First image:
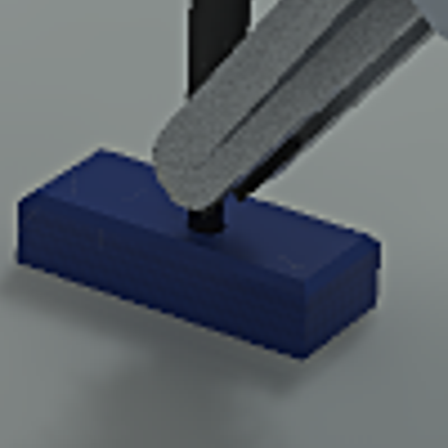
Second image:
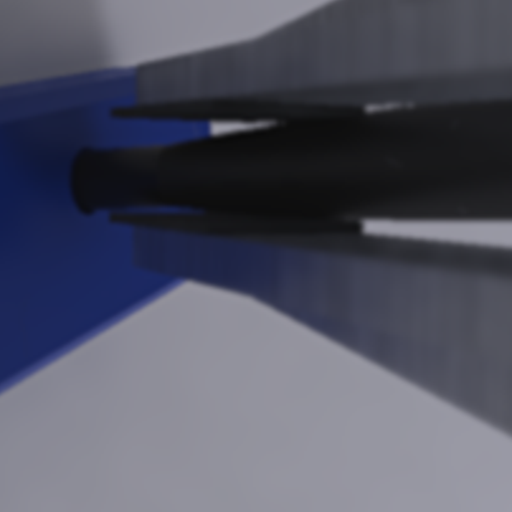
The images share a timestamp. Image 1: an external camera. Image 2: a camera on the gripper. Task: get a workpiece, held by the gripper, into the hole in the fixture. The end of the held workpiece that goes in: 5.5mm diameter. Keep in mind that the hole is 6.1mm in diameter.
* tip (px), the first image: [204, 223]
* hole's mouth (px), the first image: [206, 225]
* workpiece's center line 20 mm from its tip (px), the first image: [213, 109]
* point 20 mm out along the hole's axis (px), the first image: [213, 108]
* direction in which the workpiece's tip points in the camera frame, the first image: [-0.04, 0.92, 0.39]
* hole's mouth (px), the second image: [87, 180]
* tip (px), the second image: [91, 180]
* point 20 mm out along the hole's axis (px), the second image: [302, 178]
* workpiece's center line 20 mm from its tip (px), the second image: [303, 168]
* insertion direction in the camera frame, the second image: [-0.92, 0.01, 0.40]
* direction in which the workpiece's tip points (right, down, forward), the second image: [-0.90, 0.05, 0.43]
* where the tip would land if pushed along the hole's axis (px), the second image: [89, 180]
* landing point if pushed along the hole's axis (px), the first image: [204, 225]
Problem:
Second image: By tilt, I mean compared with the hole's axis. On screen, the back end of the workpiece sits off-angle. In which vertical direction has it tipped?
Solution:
Up
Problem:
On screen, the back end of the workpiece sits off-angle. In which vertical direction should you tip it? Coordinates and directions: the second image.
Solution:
Down
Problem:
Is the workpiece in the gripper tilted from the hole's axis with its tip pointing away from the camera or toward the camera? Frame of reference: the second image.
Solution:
away
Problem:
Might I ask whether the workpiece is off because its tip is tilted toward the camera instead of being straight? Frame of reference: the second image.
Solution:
No
